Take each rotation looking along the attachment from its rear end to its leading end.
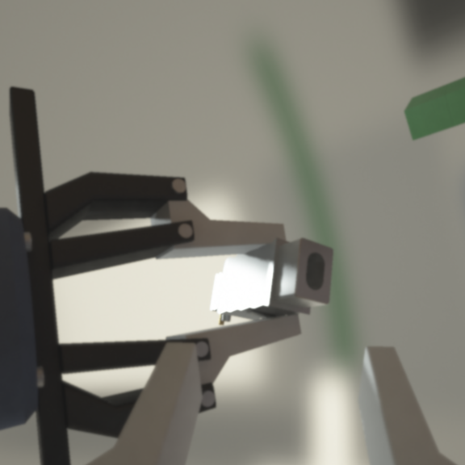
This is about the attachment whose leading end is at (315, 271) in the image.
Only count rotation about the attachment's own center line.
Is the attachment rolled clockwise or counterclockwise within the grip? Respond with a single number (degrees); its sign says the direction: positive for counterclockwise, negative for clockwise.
19
